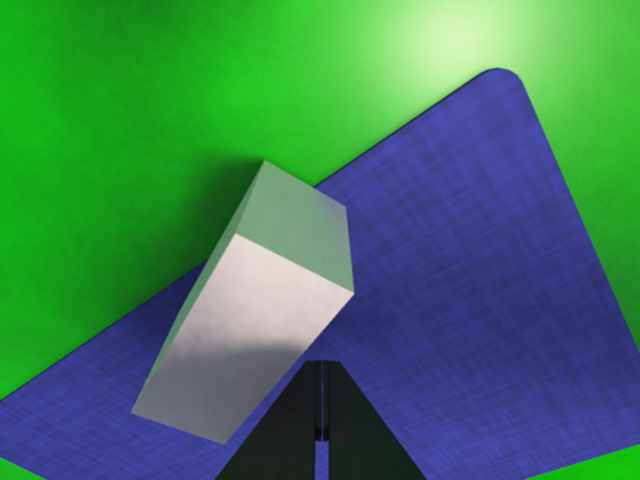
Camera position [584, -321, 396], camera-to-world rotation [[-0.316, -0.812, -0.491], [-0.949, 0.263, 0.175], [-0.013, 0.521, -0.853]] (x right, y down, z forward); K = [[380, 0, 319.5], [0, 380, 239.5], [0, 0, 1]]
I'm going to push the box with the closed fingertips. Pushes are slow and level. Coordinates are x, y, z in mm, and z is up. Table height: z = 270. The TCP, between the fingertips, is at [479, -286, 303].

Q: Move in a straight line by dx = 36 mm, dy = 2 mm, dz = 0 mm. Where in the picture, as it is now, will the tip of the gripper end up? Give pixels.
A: [282, 294]

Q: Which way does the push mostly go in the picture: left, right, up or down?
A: up

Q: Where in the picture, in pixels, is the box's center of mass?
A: [244, 303]

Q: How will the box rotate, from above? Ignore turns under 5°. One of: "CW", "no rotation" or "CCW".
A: CCW

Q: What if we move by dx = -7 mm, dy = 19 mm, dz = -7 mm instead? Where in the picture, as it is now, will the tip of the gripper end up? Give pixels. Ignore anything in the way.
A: [282, 373]

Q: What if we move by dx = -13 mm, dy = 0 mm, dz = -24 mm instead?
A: [332, 341]

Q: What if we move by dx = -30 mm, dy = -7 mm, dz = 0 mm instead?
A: [364, 412]

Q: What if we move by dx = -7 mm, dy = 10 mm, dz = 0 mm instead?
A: [302, 384]

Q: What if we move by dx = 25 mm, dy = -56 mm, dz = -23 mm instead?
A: [451, 234]

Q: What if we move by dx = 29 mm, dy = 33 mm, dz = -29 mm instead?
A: [222, 279]

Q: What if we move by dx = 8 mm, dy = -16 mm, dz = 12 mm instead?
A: [361, 369]
